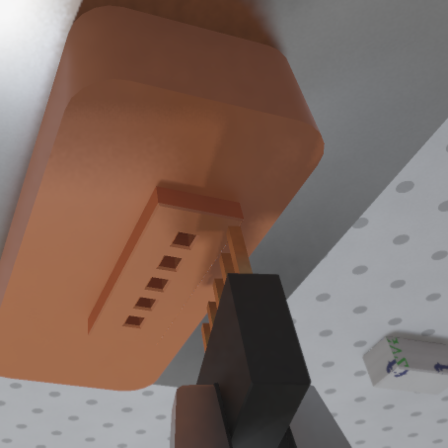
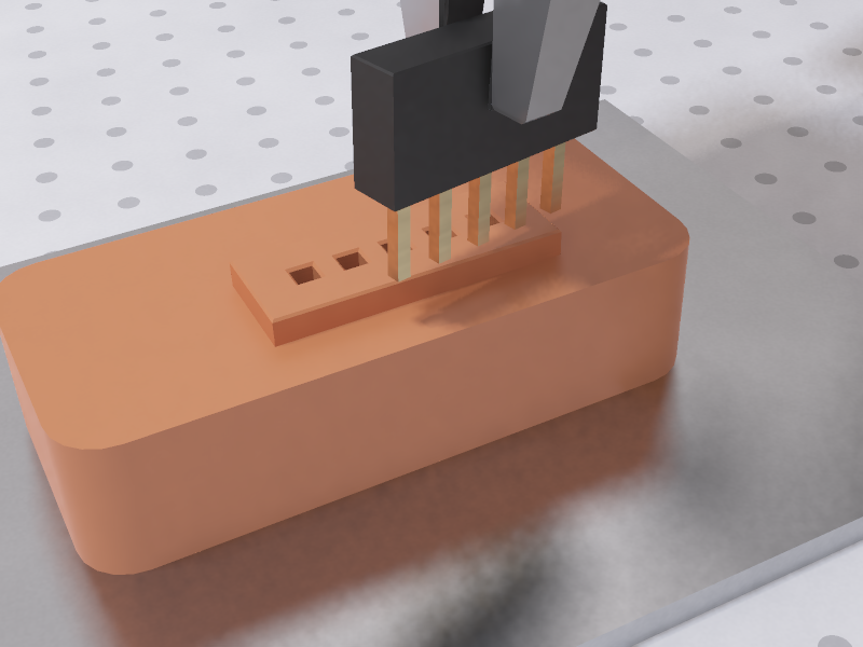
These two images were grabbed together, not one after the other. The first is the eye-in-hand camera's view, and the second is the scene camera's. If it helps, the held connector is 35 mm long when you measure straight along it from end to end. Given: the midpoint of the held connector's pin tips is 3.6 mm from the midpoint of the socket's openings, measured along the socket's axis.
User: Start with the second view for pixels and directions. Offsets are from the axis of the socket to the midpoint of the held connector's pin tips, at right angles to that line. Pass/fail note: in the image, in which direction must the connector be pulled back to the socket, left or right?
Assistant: Left

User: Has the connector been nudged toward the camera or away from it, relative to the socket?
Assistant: Toward it

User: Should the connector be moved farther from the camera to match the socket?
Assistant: Yes

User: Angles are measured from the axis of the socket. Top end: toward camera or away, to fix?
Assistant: toward

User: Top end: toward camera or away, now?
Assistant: away

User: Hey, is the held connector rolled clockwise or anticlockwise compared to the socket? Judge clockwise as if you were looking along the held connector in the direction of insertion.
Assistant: anticlockwise
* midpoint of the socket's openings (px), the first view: [157, 284]
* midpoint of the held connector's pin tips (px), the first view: [219, 281]
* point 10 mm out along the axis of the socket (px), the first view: [162, 324]
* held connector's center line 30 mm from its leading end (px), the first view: [247, 420]
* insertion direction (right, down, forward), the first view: [-0.03, -0.67, 0.74]
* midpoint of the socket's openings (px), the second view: [397, 244]
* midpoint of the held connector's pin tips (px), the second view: [478, 240]
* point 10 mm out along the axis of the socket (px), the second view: [394, 191]
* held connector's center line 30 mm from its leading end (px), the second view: [484, 59]
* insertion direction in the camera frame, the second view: [0.03, 0.80, 0.60]
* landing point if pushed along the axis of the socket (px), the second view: [478, 260]
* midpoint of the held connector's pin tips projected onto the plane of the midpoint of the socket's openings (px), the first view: [216, 267]
